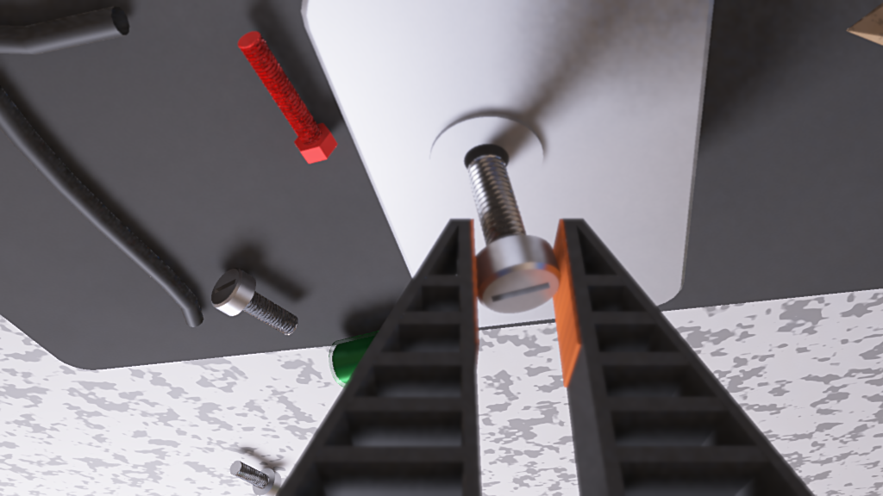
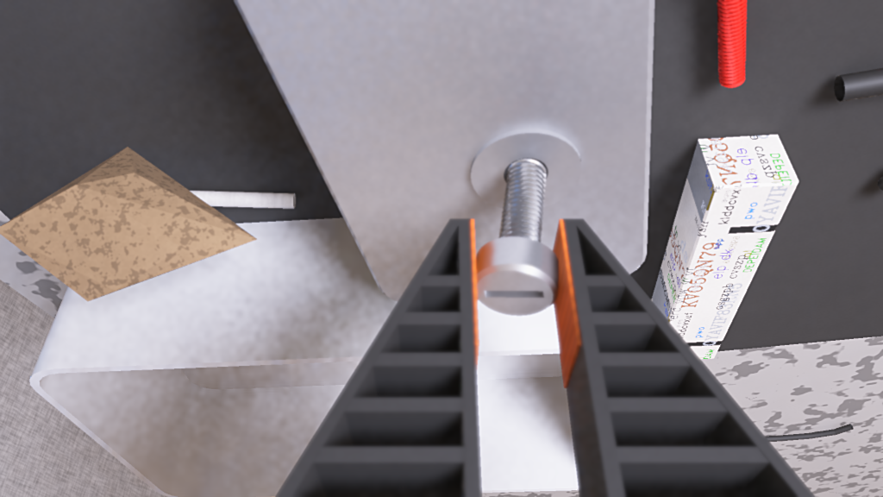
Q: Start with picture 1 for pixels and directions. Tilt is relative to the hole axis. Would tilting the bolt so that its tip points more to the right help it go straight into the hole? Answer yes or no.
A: yes
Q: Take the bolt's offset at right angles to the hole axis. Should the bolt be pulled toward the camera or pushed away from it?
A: pulled
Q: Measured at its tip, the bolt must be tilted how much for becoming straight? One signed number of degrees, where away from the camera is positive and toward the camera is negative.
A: +2°
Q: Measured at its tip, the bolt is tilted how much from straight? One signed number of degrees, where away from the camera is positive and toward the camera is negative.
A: -2°
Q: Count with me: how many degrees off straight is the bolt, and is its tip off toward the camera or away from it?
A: 2 degrees, toward the camera.
